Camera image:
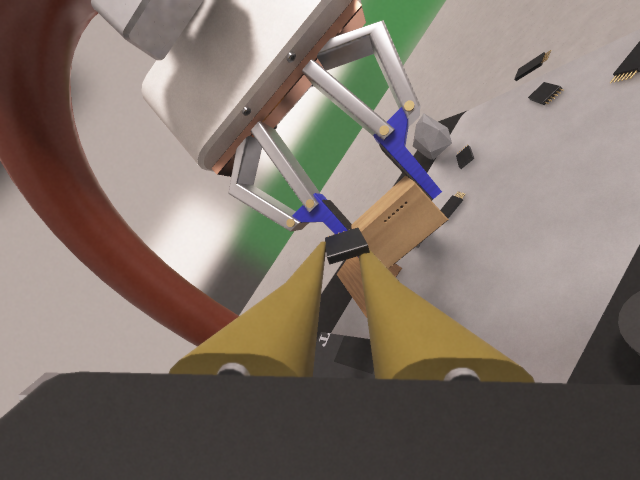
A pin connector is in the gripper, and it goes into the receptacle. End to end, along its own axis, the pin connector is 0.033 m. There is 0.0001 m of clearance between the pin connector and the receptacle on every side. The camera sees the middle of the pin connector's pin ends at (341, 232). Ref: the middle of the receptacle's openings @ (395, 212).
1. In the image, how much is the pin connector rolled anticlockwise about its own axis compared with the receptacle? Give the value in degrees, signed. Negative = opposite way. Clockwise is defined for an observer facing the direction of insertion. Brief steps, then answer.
Across its tip, its midline runs from (328, 236) to (354, 228)
Matched to the receptacle, that would run from (331, 242) to (351, 223)
So it's rolled about 27° clockwise
=> -27
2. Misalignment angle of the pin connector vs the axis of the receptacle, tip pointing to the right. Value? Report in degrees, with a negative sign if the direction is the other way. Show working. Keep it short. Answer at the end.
Tip at (341, 232)
30 mm back along its center line: (347, 252)
If it were straight, that would be at (341, 256)
The difference has a component of 6.8 px to the right
At about 2.54 px/mm, that's 6.8 / 2.54 = 2.7 mm
Its back end leans asin(2.7 / 30) = 5° that way, so its tip points to the left
=> -5
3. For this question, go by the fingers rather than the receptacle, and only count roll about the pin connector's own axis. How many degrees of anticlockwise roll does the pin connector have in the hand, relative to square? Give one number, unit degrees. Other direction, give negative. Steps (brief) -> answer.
Across its tip, its midline runs from (328, 236) to (354, 228)
Square in the fingers, that would run from (327, 233) to (355, 232)
So it's rolled about 16° anticlockwise
=> 16
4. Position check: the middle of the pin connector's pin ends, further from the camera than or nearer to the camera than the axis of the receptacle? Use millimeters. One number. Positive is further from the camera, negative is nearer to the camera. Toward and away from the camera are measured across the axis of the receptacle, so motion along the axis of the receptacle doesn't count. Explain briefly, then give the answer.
Tip at (341, 232), receptacle at (395, 212)
Gap along the axis ≈ 0.8 mm
Pushed straight in, it lands at (341, 232)
Its miss has a component of 3.0 px further from the camera
Scale that way ≈ 1.99 px/mm
Offset = 3.0 / 1.99 = 1.5 mm
=> 1.5
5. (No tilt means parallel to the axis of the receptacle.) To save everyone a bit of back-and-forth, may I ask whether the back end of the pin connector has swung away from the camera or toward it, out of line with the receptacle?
Toward
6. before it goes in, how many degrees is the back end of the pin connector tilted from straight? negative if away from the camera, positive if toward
+2°
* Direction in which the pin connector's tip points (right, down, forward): [-0.01, -0.28, 0.96]
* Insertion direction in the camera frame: [0.06, -0.34, 0.94]
